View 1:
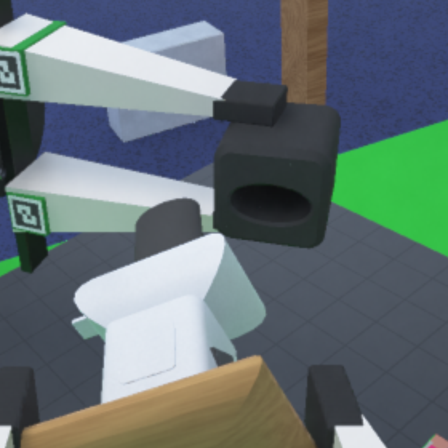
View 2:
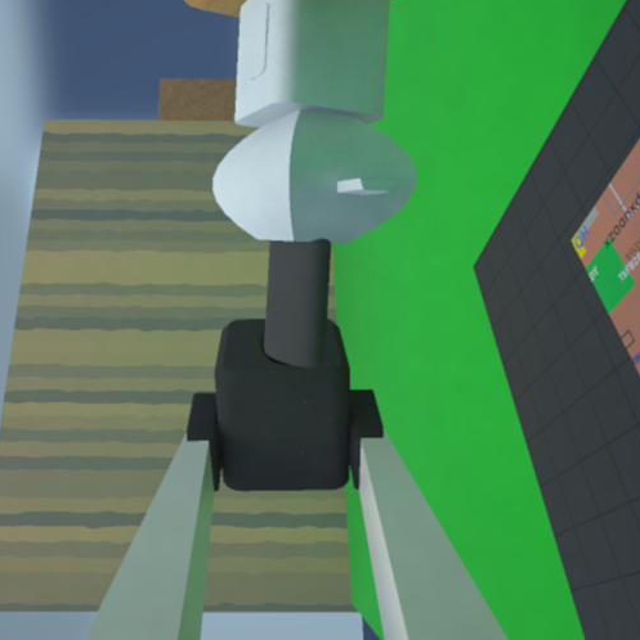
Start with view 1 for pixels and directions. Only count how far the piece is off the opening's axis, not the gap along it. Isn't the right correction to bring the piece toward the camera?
Yes
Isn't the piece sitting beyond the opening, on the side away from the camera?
Yes
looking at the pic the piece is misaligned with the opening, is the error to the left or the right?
to the left
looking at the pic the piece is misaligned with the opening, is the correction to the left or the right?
to the right
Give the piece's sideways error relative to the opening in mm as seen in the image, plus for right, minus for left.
-27 mm
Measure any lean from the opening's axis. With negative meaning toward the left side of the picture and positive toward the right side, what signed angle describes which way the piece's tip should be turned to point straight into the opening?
+18.0°
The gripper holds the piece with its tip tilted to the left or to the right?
The tip is tilted to the left.
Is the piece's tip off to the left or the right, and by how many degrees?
The left, 18.0°
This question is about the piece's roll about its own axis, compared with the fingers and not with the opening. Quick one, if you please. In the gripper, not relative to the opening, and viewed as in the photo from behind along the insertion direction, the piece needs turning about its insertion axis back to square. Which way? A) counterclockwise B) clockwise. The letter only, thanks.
B
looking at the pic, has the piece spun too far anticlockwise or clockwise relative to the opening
anticlockwise
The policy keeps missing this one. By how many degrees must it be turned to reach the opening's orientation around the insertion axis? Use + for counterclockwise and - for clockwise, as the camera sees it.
-23.8°
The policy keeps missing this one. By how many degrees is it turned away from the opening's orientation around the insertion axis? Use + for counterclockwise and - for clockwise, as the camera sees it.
23.8°
